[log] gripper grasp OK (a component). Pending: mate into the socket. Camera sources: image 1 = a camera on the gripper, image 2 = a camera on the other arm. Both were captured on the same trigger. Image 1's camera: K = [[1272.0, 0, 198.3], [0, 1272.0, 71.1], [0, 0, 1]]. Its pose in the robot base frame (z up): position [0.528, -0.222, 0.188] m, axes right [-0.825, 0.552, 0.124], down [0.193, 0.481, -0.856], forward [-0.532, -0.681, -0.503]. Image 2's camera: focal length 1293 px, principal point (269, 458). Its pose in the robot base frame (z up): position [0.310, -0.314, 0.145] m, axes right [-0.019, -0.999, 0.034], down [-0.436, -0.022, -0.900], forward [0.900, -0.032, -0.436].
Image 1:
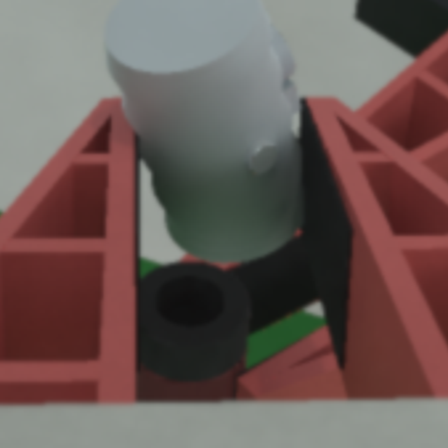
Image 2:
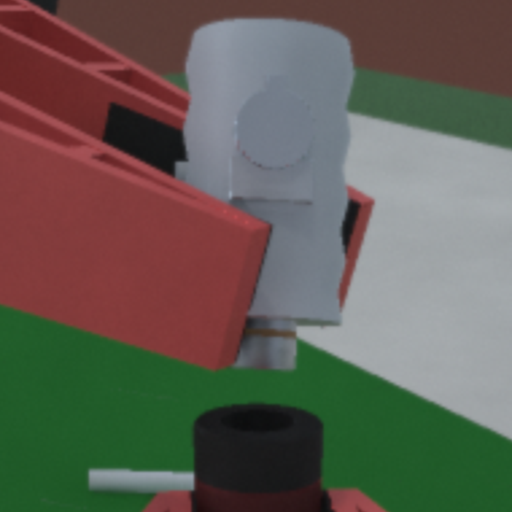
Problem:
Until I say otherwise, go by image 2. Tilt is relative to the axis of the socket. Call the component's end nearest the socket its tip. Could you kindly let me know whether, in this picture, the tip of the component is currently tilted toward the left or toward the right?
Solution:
The tip is tilted toward the left.

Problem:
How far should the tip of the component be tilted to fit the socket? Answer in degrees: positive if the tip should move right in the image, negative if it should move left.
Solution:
+2°

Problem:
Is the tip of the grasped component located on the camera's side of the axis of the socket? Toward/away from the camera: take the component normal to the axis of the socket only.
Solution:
Yes

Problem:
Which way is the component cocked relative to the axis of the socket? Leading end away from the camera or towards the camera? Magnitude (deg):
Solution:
Towards, 16°

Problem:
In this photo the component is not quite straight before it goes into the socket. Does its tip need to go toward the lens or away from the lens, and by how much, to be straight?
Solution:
Away from the lens, 16°

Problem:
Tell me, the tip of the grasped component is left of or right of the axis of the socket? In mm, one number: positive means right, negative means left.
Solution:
0
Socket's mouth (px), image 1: (189, 300)
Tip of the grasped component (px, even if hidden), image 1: (245, 231)
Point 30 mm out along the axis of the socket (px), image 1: (196, 110)
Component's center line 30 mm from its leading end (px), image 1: (192, 55)
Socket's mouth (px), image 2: (258, 420)
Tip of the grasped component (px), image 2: (257, 369)
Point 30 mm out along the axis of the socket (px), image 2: (262, 160)
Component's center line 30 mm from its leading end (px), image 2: (269, 92)
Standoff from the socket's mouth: 8 mm
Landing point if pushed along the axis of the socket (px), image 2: (256, 441)
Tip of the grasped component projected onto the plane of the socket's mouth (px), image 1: (242, 279)
